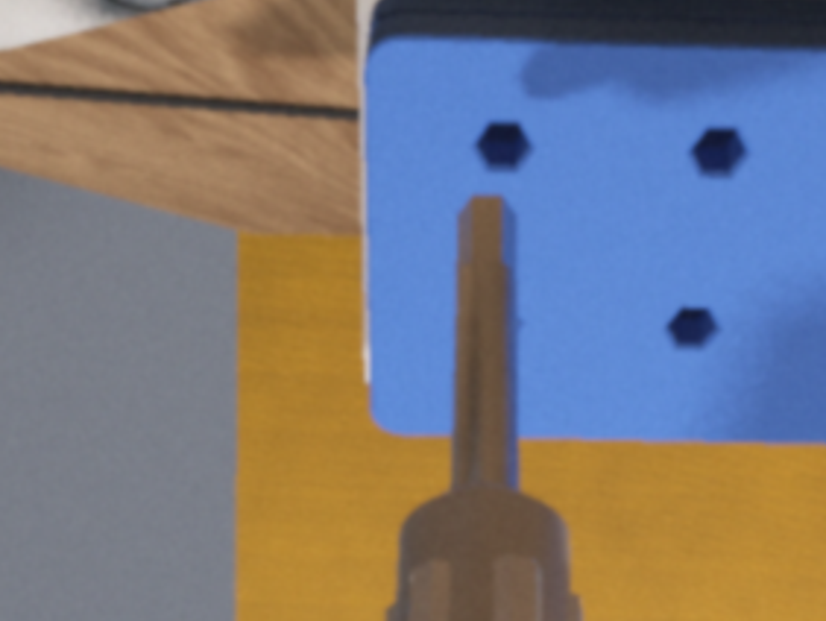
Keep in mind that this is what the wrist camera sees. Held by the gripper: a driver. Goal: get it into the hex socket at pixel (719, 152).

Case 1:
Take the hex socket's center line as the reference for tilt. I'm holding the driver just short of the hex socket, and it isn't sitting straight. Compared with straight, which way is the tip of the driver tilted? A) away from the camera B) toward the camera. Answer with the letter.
B

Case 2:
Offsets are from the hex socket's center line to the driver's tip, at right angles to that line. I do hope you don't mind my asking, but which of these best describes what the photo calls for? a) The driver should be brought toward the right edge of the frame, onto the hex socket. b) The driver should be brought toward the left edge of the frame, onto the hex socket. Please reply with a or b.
a

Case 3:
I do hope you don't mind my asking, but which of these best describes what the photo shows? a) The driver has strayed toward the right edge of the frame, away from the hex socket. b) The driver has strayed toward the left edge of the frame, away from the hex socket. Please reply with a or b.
b

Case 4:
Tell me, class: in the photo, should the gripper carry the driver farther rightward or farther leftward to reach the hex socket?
It should carry it farther rightward.

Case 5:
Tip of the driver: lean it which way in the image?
Left

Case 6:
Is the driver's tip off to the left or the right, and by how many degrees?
The right, 3°

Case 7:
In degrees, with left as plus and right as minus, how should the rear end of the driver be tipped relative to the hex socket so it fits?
-3°

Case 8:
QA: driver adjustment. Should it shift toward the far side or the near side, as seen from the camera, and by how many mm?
Far side, 7.8 mm

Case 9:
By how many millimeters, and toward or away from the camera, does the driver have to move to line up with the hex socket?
7.8 mm away from the camera.
